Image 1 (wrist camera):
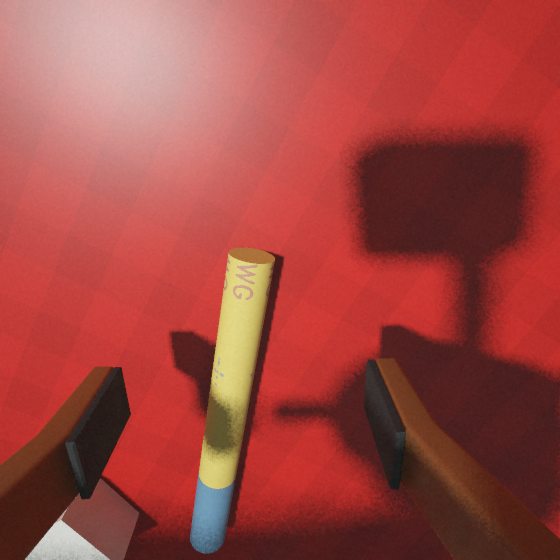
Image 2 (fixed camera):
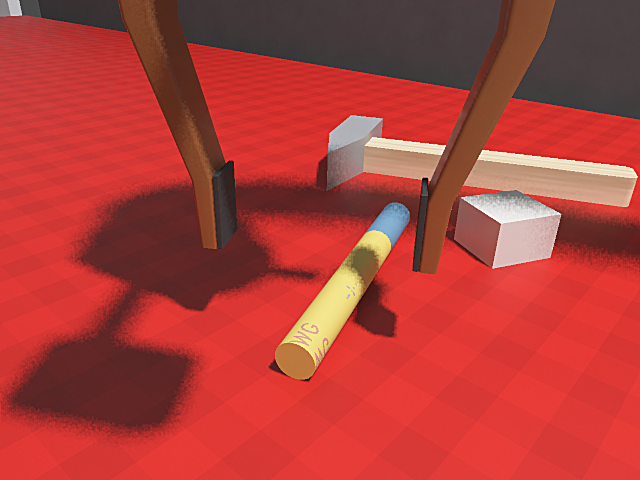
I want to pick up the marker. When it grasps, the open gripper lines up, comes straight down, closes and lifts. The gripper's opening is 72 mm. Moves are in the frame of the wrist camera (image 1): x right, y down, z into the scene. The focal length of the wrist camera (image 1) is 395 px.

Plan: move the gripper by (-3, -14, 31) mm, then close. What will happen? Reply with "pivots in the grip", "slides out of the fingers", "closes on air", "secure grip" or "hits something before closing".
secure grip
